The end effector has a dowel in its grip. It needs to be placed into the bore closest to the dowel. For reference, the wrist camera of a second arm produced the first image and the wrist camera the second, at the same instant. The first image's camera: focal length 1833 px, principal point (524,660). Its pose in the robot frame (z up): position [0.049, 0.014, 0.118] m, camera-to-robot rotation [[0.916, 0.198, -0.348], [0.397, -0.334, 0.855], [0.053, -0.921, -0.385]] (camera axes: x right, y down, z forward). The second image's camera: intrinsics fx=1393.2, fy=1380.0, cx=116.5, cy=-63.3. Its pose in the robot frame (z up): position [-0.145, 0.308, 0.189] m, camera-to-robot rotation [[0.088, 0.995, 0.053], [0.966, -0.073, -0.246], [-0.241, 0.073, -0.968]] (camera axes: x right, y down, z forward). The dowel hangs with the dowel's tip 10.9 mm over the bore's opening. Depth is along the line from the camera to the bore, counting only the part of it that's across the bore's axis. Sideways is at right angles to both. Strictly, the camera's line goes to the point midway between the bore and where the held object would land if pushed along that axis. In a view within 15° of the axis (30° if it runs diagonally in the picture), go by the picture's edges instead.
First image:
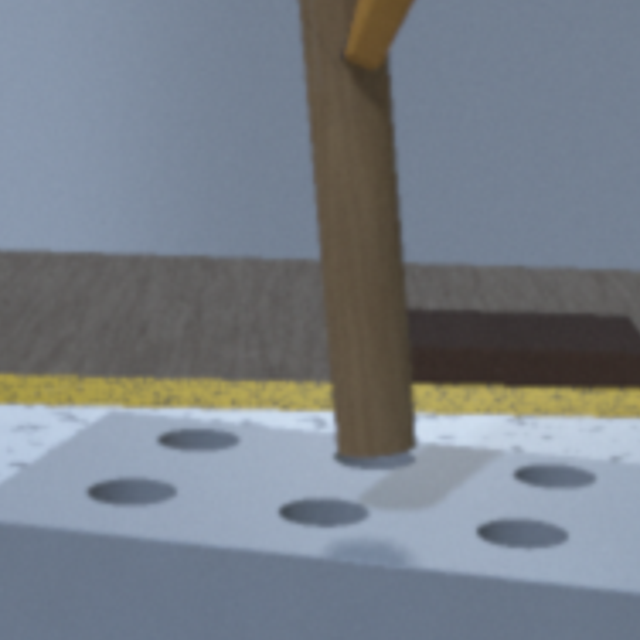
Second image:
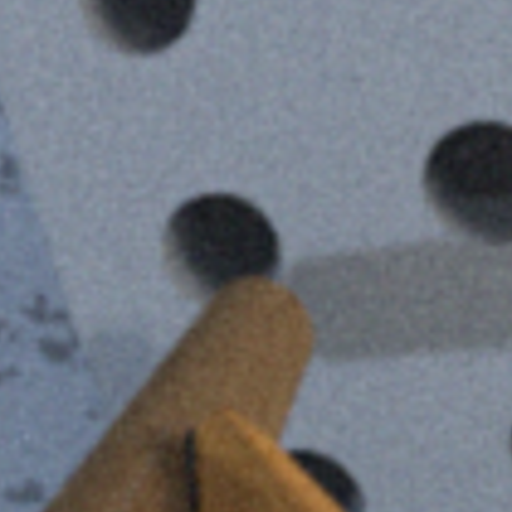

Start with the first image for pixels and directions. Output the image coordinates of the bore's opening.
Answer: (324,512)
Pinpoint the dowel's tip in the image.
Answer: (376,448)
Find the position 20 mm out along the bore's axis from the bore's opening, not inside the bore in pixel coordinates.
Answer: (325,396)
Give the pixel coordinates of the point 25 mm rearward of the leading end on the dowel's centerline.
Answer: (365,298)
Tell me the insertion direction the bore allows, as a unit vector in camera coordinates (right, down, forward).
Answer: [-0.05, 0.92, 0.38]
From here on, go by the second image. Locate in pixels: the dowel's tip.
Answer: (256,334)
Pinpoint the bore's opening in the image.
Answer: (220,251)
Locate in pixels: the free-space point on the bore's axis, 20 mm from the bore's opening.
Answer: (190,303)
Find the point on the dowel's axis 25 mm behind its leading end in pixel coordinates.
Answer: (224,391)
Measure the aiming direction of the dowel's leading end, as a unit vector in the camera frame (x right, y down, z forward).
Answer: [0.22, 0.05, 0.97]
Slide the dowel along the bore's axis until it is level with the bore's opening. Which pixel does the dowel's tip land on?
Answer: (268,304)
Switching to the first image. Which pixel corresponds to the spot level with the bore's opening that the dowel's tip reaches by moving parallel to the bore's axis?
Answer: (375,510)
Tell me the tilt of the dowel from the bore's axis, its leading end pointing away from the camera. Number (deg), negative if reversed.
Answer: -5
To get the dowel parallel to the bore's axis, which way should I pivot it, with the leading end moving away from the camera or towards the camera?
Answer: away
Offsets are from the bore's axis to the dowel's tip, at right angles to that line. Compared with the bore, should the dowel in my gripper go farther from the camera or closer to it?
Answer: It should go closer to the camera.
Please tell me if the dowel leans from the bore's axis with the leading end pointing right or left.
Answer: right
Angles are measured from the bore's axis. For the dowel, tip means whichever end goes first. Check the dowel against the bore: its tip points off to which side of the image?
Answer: Right
